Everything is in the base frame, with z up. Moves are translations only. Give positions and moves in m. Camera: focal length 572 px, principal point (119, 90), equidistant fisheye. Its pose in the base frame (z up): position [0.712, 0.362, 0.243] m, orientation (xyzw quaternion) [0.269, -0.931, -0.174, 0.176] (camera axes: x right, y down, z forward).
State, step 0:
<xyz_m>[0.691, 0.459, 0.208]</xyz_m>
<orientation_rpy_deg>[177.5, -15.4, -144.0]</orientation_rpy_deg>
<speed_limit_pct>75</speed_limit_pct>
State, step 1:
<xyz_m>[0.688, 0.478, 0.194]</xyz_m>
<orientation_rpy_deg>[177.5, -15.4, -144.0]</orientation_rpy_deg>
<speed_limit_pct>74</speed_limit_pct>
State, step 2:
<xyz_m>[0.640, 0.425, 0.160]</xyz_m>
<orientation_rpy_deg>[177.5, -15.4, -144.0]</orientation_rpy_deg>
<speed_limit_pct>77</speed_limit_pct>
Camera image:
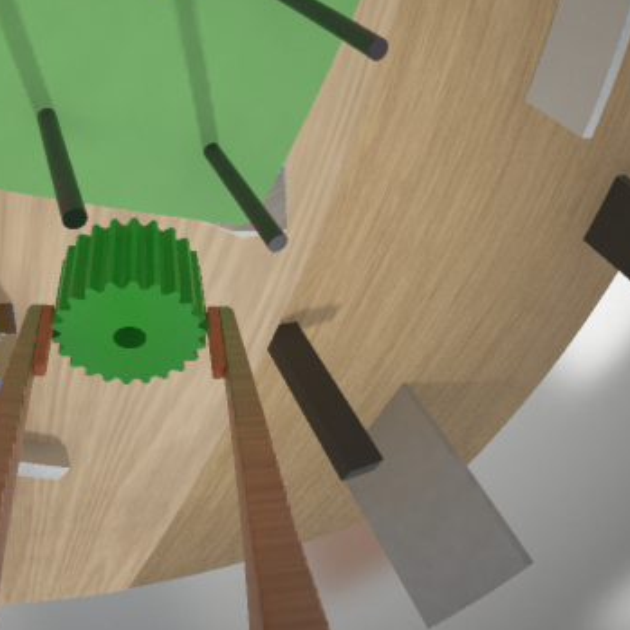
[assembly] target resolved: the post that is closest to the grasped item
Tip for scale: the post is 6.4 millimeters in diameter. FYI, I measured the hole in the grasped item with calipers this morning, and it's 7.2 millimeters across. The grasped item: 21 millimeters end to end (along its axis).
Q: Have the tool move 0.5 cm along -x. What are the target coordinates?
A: [0.635, 0.425, 0.160]

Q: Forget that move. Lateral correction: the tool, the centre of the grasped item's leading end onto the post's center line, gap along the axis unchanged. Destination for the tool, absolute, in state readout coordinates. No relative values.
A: [0.656, 0.423, 0.160]

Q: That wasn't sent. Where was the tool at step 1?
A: [0.688, 0.478, 0.194]

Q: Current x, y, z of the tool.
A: [0.640, 0.425, 0.160]
